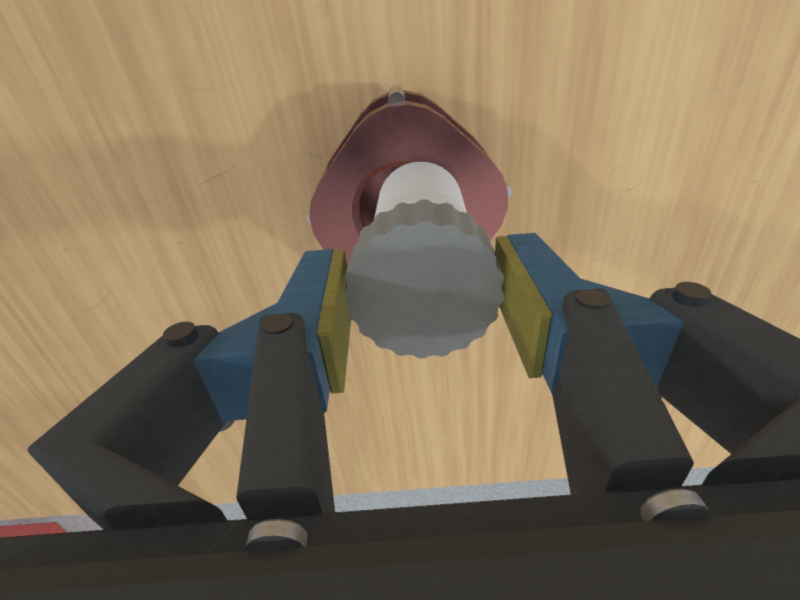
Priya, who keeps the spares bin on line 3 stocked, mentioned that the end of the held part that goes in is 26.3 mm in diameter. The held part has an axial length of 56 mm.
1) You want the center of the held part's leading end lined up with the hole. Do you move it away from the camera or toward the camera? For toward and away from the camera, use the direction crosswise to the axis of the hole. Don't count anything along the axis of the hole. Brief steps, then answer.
Tip at (419, 203), hole at (402, 212)
Gap along the axis ≈ 0.7 mm
Pushed straight in, it lands at (419, 202)
Its miss has a component of 8.6 px toward the camera
Scale that way ≈ 2.96 px/mm
Offset = 8.6 / 2.96 = 2.9 mm
Final answer: Away
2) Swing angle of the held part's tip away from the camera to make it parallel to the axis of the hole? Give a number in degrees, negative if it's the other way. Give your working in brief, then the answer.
If it were straight, the held part would be seen about 21° from end-on
It's seen about 20° from end-on
Its rear end leans 21 - 20 = 1° toward the camera, so its tip points away from the camera
Final answer: -1
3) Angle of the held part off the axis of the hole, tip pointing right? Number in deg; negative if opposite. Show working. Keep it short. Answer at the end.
Tip at (419, 203)
50 mm back along its center line: (422, 282)
If it were straight, that would be at (432, 285)
The difference has a component of 9.2 px left
At about 4.62 px/mm, that's 9.2 / 4.62 = 2.0 mm
Its rear end leans asin(2.0 / 50) = 2° that way, so its tip points right
Final answer: 2
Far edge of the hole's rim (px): (407, 252)
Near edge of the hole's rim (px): (397, 168)
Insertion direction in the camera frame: [-0.01, -0.56, 0.83]
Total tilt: 3°
